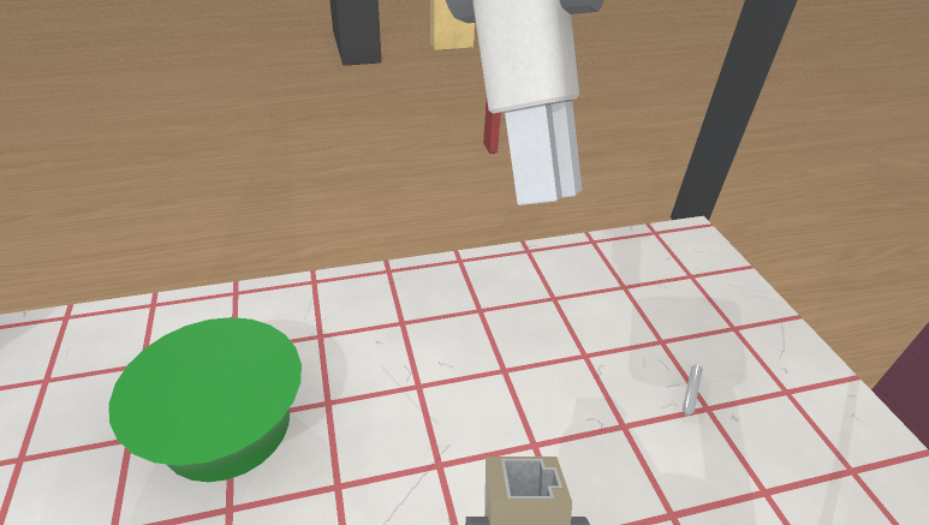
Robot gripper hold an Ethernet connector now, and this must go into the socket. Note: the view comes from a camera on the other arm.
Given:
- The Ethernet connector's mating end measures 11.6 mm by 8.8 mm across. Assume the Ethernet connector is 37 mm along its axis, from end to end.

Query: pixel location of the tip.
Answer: [546, 197]

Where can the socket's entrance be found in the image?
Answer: [526, 477]

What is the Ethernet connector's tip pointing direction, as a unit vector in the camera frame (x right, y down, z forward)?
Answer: [0.17, 0.95, 0.26]

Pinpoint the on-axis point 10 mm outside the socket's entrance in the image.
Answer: [528, 431]

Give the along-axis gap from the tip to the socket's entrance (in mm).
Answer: 54.8

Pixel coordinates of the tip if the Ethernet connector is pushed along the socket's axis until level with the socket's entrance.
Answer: [534, 481]

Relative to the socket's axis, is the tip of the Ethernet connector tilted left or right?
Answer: right

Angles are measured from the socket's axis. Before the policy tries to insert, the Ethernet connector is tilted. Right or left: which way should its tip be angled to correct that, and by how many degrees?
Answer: Left, 10 degrees

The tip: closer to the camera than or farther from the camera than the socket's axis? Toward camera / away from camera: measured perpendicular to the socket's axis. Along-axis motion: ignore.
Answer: closer

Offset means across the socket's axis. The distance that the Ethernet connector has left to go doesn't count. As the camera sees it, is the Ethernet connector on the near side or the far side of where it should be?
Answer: the near side

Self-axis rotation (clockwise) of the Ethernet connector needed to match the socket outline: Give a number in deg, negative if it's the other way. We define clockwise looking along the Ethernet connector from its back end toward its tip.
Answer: -25

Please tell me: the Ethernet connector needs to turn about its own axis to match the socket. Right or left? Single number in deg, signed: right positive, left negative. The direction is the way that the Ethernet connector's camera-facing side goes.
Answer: 25

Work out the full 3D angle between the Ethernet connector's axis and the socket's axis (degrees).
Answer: 10
